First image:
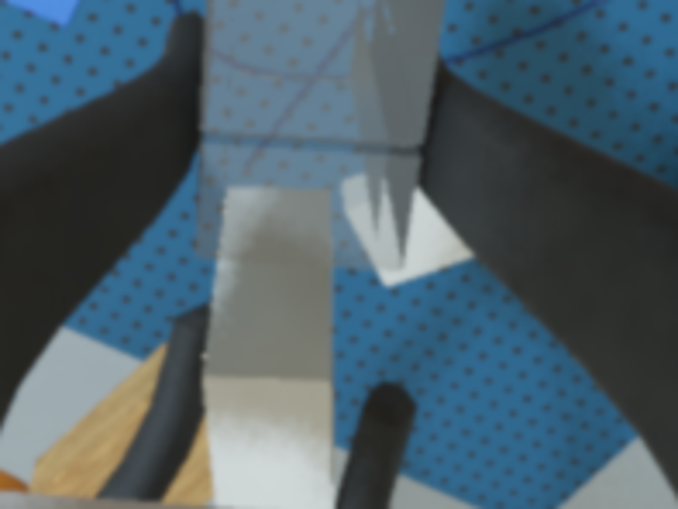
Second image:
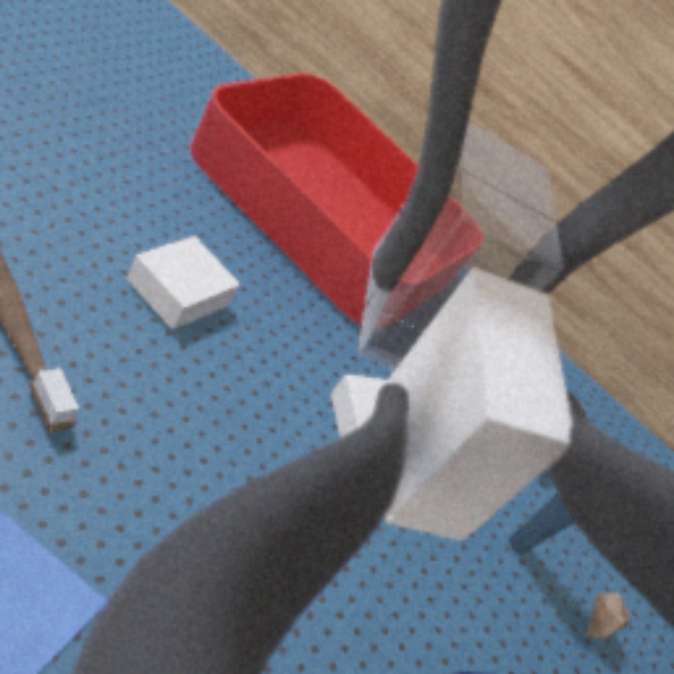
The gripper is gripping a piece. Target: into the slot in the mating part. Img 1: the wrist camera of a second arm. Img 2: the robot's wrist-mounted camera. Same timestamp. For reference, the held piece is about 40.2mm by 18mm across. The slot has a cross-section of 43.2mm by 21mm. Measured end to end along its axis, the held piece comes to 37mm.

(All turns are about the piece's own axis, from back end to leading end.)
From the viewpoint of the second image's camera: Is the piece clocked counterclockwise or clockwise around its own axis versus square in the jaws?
Clockwise

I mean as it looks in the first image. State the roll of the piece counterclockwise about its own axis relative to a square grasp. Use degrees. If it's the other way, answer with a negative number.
25
